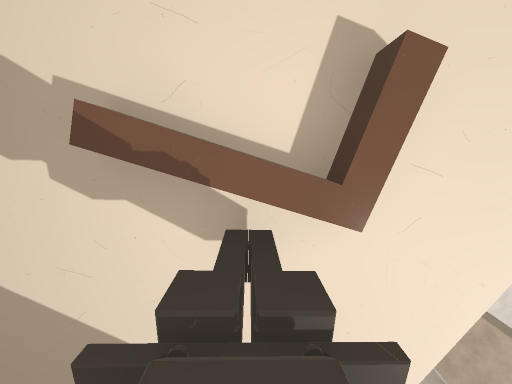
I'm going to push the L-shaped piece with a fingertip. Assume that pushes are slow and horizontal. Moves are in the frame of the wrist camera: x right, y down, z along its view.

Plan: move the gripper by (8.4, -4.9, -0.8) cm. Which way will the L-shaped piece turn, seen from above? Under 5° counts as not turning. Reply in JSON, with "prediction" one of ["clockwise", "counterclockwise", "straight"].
{"prediction": "counterclockwise"}

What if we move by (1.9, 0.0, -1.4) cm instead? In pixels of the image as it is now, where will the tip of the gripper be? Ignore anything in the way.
(280, 253)

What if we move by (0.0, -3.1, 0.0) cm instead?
(248, 198)
